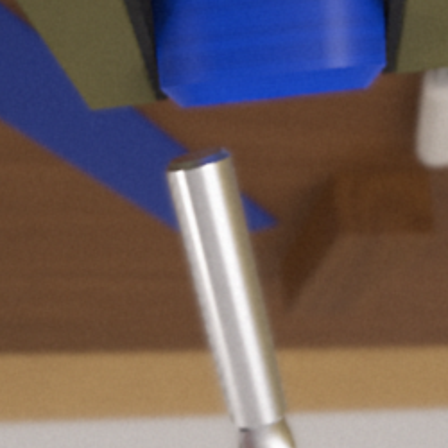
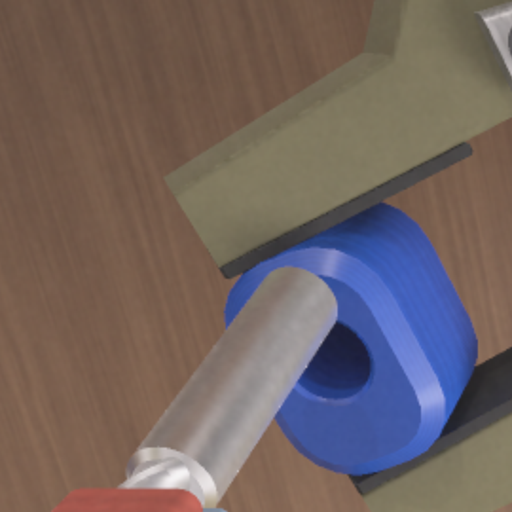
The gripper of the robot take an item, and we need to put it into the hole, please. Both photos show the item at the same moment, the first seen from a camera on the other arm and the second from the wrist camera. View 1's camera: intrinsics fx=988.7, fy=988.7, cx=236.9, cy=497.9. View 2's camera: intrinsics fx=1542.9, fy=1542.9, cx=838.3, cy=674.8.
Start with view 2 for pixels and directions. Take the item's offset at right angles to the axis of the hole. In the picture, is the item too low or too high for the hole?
It's too high in the picture.

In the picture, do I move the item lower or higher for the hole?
Move it lower in the picture.

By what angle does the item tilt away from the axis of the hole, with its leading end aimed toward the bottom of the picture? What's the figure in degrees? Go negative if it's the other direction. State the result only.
-9

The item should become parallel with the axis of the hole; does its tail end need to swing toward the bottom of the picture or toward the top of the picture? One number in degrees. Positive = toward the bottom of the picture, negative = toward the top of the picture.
-9

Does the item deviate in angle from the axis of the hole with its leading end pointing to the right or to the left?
right

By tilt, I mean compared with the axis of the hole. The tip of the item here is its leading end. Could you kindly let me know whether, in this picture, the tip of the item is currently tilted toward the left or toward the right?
The tip is tilted toward the right.
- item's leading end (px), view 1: [196, 155]
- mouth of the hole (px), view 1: [262, 98]
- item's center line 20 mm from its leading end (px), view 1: [243, 352]
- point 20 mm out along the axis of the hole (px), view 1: [280, 310]
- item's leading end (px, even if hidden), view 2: [302, 298]
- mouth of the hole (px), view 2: [326, 361]
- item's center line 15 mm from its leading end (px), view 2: [235, 394]
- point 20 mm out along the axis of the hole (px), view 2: [253, 456]
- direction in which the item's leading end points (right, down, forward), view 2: [0.08, -0.67, 0.74]
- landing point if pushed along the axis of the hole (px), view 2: [316, 281]
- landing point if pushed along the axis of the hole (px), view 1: [191, 106]

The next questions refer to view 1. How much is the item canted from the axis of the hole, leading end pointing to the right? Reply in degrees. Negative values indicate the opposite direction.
-7

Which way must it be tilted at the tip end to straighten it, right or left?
right

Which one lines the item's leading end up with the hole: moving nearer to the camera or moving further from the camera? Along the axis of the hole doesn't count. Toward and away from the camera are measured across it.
further

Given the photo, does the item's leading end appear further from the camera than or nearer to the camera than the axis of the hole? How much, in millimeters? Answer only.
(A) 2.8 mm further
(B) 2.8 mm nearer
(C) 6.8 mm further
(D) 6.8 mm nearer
B

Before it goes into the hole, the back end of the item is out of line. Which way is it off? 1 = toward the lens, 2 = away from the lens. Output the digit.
2

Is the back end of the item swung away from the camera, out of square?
Yes
